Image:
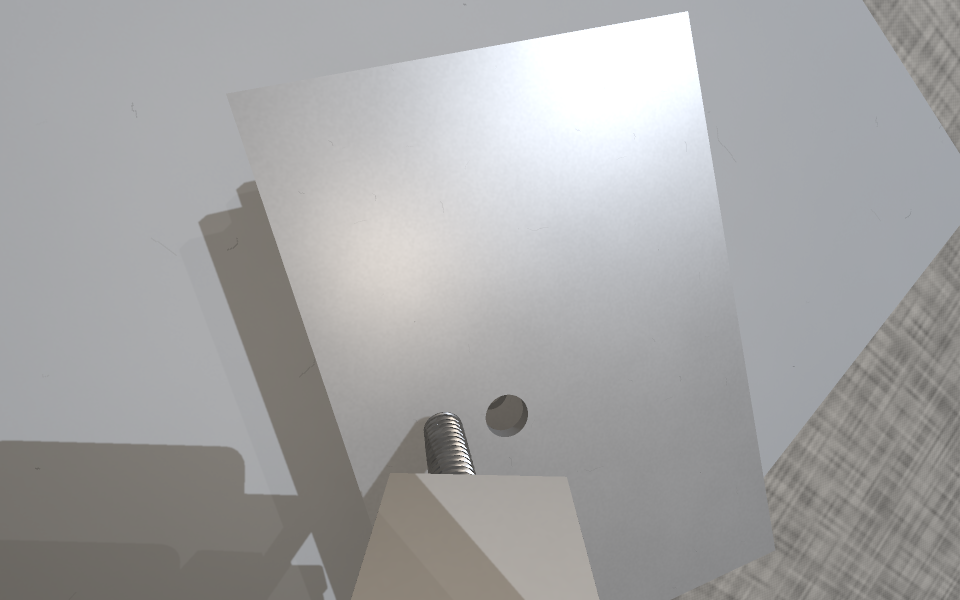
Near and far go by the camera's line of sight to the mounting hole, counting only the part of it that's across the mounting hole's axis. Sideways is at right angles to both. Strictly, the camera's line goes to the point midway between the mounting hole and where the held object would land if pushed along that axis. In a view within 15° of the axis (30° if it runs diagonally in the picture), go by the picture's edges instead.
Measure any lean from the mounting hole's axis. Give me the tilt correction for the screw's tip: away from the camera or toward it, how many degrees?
Away from the camera, 11°
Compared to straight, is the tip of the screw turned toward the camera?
Yes
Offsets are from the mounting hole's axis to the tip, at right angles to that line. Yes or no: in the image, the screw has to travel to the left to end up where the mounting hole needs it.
No
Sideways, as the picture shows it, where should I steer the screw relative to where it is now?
Further right
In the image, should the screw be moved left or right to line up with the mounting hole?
Right
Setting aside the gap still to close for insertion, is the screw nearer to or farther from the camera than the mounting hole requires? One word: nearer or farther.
nearer
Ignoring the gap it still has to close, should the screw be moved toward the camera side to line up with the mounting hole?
No
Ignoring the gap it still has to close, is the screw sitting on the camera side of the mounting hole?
Yes
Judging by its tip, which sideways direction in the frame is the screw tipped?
Right
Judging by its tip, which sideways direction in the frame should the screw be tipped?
Left
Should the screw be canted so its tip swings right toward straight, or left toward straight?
Left
